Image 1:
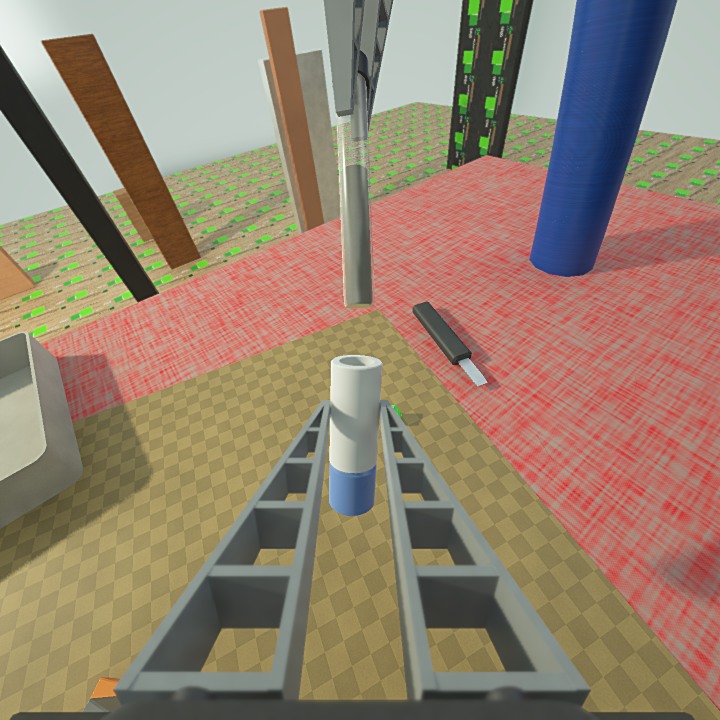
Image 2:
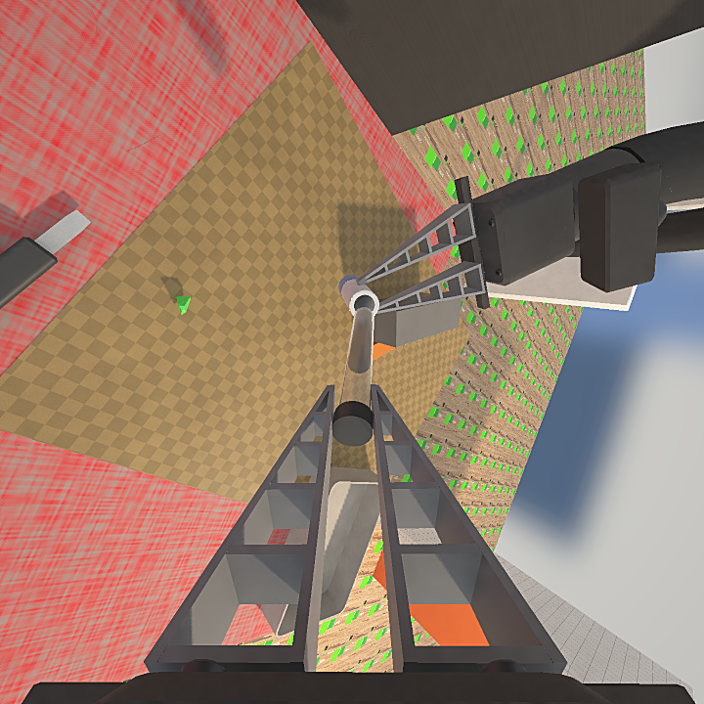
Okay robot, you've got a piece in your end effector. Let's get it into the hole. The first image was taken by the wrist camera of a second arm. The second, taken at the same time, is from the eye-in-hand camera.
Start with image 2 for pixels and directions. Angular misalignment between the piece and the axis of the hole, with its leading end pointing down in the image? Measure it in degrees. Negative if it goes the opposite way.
-9

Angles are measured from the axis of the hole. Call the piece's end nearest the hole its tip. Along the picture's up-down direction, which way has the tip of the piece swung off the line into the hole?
Upward

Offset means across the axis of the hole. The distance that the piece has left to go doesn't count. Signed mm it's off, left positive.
3.9 mm

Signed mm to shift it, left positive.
-3.9 mm

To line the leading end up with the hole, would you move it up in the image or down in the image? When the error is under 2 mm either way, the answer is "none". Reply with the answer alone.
none

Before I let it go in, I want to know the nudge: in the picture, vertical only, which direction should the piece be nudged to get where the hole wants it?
Up

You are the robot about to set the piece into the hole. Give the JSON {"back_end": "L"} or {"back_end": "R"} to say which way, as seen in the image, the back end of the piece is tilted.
{"back_end": "L"}

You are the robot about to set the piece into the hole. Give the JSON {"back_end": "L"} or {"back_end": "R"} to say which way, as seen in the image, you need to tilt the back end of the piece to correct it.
{"back_end": "R"}
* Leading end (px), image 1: (359, 306)
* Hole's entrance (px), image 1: (356, 361)
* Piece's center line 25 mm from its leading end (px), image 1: (357, 240)
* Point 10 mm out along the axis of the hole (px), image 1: (357, 335)
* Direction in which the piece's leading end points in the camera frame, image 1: [0.04, 1.00, -0.01]
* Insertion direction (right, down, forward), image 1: [-0.04, 0.97, 0.25]
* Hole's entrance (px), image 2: (364, 305)
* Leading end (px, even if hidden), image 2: (364, 315)
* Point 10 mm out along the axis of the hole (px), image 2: (367, 309)
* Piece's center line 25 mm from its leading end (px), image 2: (362, 336)
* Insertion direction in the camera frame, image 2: [-0.14, -0.36, 0.92]
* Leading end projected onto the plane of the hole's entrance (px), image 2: (358, 307)
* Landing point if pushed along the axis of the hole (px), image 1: (357, 358)
